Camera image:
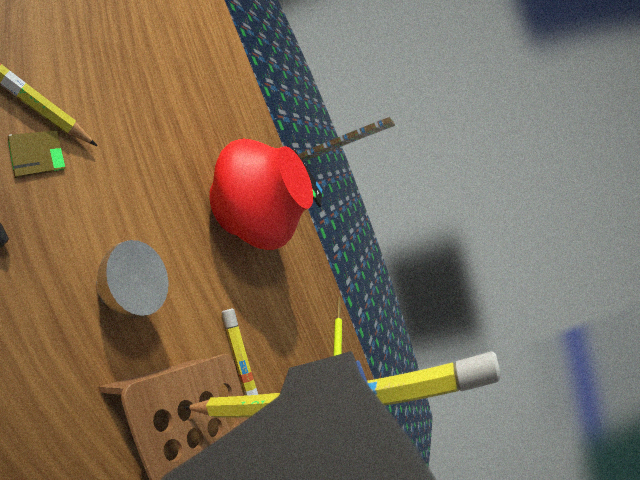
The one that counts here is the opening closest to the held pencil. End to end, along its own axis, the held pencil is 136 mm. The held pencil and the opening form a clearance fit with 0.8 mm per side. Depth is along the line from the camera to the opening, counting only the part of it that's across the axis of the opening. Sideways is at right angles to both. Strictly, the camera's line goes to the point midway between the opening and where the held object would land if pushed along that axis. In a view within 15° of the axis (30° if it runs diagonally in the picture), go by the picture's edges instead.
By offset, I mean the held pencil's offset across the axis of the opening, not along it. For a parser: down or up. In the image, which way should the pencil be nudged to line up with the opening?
down
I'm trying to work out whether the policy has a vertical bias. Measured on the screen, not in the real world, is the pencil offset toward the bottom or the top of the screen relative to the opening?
Top
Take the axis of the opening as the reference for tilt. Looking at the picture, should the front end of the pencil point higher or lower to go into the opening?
higher
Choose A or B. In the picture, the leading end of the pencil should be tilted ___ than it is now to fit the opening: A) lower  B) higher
B
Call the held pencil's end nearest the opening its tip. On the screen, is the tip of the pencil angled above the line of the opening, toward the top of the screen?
No
